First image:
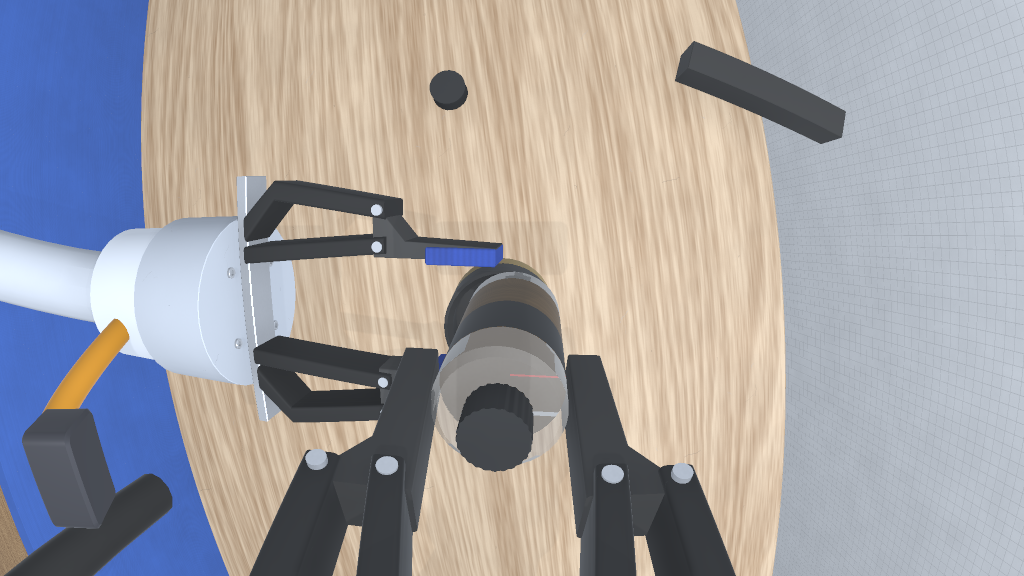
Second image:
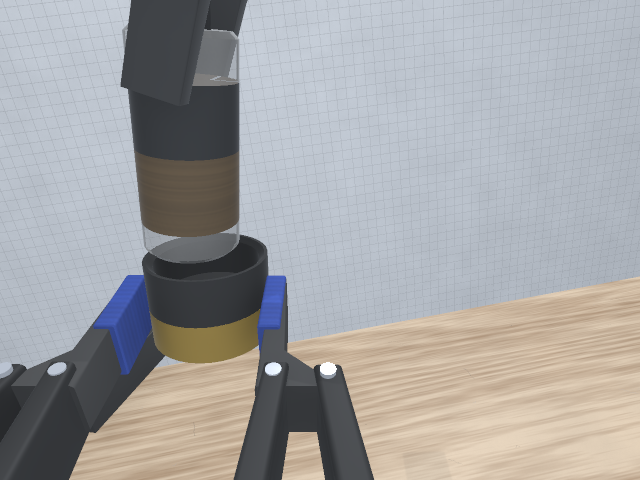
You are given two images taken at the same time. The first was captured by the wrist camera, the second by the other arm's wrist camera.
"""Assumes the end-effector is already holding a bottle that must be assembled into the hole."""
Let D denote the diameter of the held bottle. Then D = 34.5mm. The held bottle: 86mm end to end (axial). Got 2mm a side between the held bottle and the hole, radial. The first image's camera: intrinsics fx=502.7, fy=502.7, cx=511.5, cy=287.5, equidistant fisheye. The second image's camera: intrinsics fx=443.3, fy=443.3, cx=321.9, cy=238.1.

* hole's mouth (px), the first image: [501, 327]
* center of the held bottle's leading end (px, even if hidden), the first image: [513, 314]
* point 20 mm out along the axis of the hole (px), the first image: [501, 343]
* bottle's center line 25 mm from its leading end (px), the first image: [509, 338]
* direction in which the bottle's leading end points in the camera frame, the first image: [0.05, -0.28, 0.96]
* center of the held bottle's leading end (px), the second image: [193, 244]
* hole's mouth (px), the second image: [206, 254]
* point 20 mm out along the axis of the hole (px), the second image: [201, 202]
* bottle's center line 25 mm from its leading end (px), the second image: [189, 180]
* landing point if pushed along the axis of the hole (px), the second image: [193, 249]
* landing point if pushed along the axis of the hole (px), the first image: [513, 312]
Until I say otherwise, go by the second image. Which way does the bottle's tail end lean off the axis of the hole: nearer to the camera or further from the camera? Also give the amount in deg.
nearer, 5°
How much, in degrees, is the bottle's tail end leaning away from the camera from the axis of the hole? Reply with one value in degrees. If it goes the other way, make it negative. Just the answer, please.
-5
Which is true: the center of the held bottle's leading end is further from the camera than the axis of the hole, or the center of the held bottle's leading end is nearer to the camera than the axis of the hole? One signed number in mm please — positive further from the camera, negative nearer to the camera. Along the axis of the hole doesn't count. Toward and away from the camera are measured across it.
6.0
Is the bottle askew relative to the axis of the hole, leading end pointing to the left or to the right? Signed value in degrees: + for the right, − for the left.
-3
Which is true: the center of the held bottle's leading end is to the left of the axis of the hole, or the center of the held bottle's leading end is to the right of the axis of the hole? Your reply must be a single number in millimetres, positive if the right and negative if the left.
-4.5
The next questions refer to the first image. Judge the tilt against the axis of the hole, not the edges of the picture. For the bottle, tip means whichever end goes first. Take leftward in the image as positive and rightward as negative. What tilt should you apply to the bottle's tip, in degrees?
4°
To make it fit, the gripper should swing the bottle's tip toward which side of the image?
Left
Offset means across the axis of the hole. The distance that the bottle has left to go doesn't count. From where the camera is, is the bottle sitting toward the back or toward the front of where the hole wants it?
front
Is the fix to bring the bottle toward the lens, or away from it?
Away from the lens, 5.8 mm.
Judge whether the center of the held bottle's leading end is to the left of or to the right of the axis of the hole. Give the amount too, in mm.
right, 4.7 mm
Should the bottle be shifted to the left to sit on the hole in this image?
Yes
